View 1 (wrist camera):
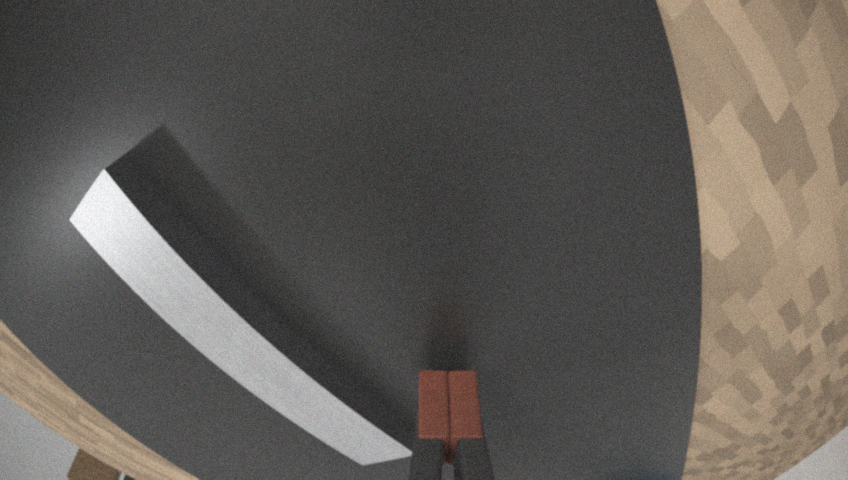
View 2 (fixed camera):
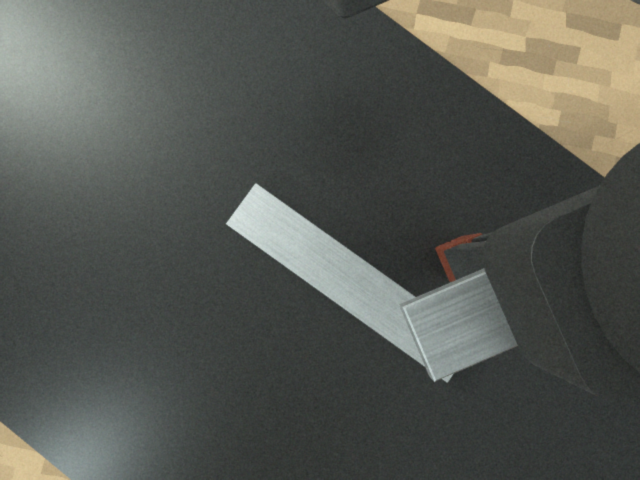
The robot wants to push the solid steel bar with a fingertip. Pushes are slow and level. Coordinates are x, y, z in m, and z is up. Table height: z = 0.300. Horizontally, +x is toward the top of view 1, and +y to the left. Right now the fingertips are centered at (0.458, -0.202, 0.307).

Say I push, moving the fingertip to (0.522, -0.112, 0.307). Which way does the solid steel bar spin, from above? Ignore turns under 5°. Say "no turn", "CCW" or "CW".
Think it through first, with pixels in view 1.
The push goes from (446, 388) to (151, 240).
In view 1, it goes mostly left.
The center of mass is at (262, 355).
The push's line passes above the center of mass.
Pushing left, above the center of mass, turns it counterclockwise.
Answer: CCW

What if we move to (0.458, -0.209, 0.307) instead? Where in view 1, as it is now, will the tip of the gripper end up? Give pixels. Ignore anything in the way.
(463, 387)

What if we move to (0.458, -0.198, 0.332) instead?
(435, 449)

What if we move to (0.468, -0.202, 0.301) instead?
(446, 357)
